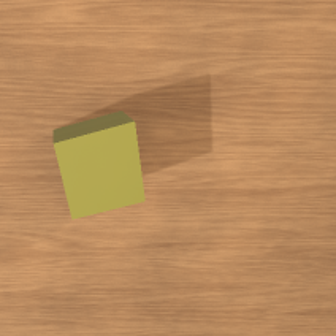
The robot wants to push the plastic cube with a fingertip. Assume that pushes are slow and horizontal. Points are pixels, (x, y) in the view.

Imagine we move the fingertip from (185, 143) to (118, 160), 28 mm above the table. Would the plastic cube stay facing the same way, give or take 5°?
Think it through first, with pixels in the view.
In the view, it goes mostly left.
The center of mass is at (97, 164).
The push's line passes through the center of mass.
Pushing left, through the center of mass, slides it with almost no turn.
Answer: Yes.
